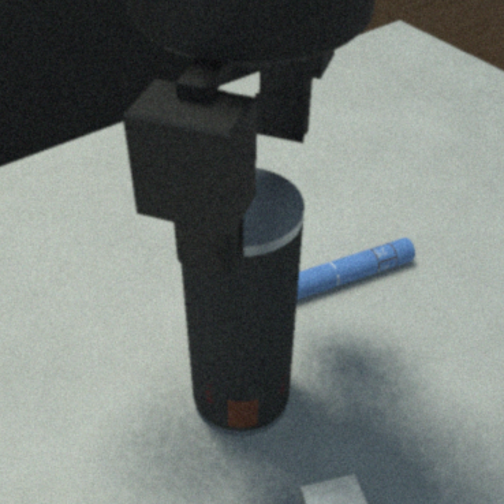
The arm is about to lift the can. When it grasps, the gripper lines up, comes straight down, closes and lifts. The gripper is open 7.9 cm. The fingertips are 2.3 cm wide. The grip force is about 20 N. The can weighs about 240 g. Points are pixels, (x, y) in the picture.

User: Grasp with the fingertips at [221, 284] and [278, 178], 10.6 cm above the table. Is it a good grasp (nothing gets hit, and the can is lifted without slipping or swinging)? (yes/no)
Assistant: no
